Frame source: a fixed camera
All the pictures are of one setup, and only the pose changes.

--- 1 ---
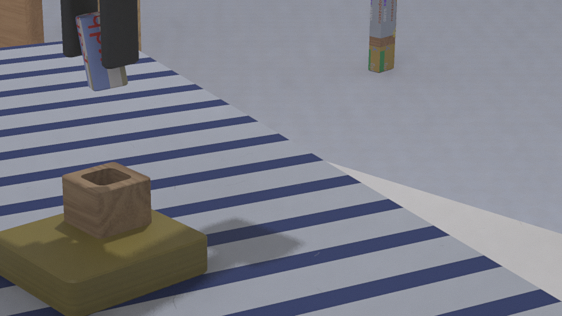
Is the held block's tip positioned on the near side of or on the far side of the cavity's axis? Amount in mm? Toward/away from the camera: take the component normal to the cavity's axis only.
2.2 mm to the near side
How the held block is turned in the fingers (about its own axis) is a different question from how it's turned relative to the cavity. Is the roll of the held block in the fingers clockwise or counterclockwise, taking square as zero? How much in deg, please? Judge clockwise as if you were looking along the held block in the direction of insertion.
28° clockwise
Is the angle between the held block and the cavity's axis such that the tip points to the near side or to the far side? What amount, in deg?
6° to the near side
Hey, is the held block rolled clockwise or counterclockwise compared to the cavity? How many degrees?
24° clockwise
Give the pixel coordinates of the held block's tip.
(108, 86)

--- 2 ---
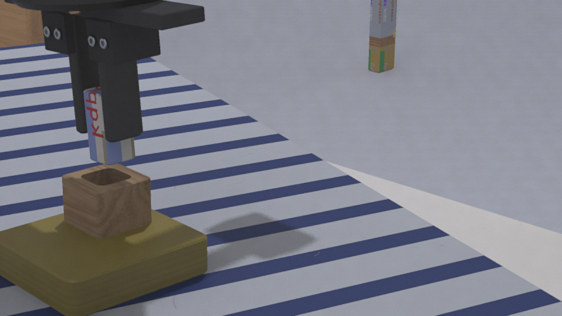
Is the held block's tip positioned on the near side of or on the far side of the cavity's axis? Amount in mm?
4.8 mm to the near side
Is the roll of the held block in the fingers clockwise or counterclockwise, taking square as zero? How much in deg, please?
0°
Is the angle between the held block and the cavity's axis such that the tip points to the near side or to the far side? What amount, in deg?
3° to the near side
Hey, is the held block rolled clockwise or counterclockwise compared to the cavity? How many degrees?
0°
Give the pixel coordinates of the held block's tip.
(113, 158)

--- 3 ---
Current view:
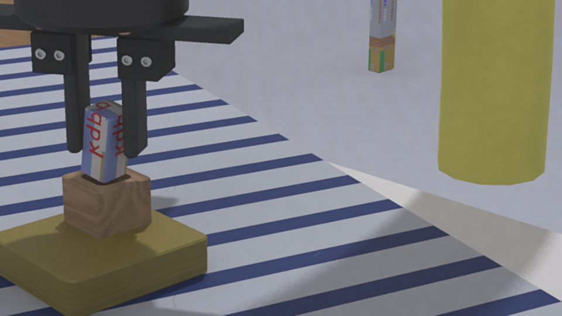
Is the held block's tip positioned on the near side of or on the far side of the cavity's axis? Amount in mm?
1.8 mm to the near side
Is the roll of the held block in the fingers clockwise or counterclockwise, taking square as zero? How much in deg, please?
24° clockwise
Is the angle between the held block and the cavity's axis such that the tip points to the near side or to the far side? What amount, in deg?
10° to the far side
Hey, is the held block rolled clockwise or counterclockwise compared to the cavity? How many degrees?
11° counterclockwise
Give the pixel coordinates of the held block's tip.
(103, 172)

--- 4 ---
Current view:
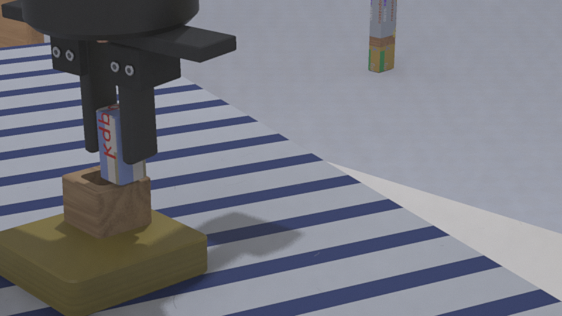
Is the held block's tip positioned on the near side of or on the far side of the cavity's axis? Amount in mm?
8.2 mm to the near side
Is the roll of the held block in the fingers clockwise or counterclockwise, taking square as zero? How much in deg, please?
8° clockwise
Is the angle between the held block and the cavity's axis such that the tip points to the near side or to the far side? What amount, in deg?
2° to the far side
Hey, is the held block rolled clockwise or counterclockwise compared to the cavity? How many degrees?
1° counterclockwise
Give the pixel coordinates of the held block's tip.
(123, 177)

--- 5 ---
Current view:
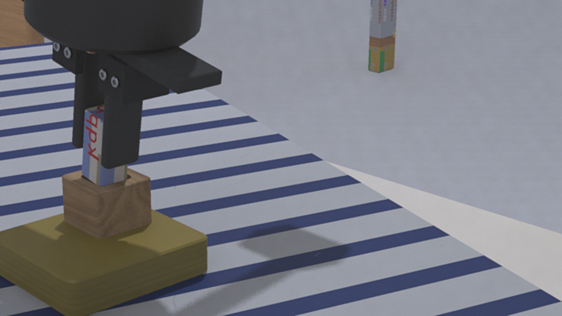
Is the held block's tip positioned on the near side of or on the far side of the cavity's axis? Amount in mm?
3.4 mm to the near side
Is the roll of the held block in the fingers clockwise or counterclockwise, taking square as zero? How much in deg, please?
0°
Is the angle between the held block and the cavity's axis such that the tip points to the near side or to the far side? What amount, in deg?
8° to the far side
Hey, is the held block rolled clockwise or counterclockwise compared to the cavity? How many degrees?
0°
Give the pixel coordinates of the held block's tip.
(104, 176)

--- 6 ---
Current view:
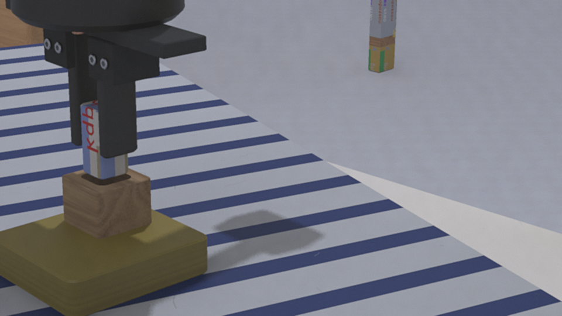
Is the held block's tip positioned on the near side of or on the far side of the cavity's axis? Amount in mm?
0.0 mm
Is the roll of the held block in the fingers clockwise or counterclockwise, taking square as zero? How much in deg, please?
0°
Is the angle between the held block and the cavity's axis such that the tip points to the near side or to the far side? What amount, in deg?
0°
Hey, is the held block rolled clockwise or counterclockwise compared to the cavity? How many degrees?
0°
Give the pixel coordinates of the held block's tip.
(105, 172)

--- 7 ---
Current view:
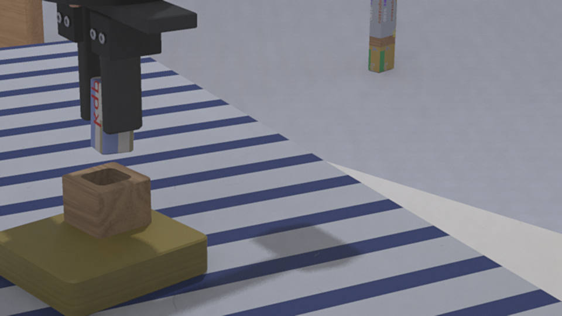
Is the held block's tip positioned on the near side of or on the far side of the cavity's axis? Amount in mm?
2.1 mm to the far side
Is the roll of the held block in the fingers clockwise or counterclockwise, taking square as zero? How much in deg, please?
3° clockwise
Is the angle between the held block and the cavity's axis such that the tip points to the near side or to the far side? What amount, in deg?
1° to the near side
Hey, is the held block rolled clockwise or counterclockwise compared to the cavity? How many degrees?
13° clockwise
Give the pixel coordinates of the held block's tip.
(112, 148)

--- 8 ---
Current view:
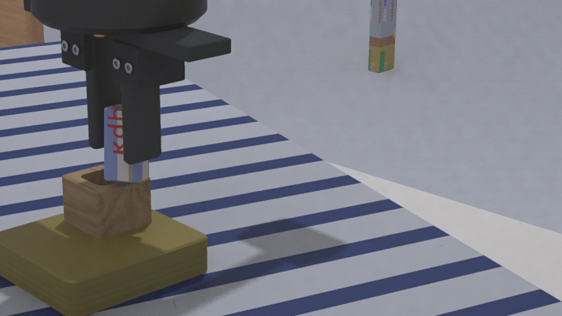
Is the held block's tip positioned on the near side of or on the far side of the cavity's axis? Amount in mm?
12.5 mm to the near side
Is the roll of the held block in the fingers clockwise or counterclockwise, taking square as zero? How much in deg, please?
26° counterclockwise
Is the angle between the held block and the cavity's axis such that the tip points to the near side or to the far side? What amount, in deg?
9° to the near side
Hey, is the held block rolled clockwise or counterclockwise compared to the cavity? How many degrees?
26° counterclockwise
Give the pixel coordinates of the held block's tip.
(126, 178)
